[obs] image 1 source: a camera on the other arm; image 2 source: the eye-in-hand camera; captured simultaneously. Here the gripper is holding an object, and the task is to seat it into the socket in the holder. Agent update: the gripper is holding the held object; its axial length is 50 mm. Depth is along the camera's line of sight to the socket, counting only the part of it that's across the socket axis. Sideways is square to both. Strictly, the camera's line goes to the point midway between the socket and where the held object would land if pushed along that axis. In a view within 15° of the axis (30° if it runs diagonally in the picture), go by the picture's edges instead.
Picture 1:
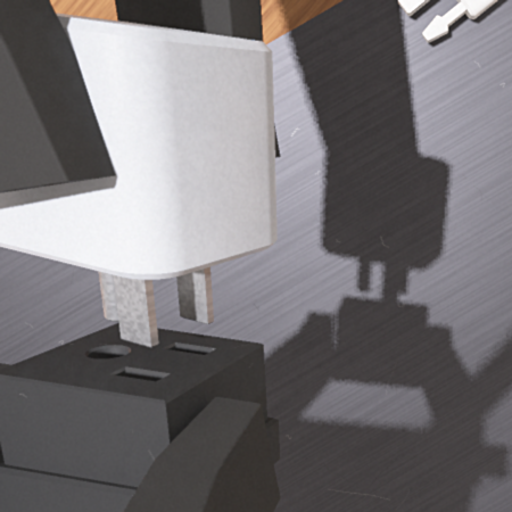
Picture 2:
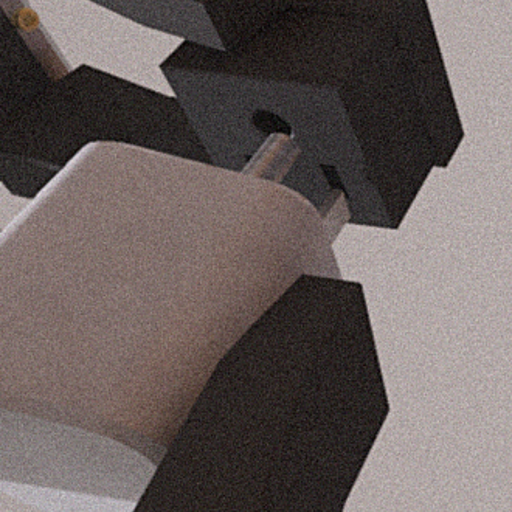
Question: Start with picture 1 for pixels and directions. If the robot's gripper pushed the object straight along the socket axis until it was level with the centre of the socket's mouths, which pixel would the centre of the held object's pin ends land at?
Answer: (149, 346)
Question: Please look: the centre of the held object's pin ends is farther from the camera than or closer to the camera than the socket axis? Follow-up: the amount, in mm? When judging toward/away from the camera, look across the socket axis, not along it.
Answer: Farther, 5 mm
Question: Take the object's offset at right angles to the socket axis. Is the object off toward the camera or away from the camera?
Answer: away from the camera
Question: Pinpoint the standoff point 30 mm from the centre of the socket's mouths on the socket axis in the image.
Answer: (118, 183)
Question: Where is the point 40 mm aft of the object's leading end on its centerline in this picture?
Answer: (121, 90)
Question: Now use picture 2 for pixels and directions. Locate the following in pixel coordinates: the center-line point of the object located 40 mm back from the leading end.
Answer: (124, 402)
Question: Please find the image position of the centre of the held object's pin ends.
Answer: (296, 169)
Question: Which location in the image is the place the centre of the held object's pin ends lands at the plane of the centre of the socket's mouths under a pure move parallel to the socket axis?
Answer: (309, 150)
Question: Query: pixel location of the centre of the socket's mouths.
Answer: (284, 155)
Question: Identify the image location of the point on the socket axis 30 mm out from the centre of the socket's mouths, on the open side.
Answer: (170, 308)
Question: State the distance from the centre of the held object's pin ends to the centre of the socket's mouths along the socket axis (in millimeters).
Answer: 4 mm
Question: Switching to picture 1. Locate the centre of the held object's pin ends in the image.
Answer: (146, 325)
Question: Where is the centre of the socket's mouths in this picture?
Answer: (139, 356)
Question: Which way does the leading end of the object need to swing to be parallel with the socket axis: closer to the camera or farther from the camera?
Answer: Closer
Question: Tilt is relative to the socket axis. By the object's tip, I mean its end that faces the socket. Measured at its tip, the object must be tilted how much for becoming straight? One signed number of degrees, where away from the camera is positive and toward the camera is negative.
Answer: -3°
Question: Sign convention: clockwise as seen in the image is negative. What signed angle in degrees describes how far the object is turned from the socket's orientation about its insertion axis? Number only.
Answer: -9
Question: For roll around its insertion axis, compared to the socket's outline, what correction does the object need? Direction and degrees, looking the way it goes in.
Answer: Counterclockwise 9°
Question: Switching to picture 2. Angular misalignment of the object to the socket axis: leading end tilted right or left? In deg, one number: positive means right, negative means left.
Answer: 0
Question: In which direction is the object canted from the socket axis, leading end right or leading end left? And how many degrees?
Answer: 0 degrees
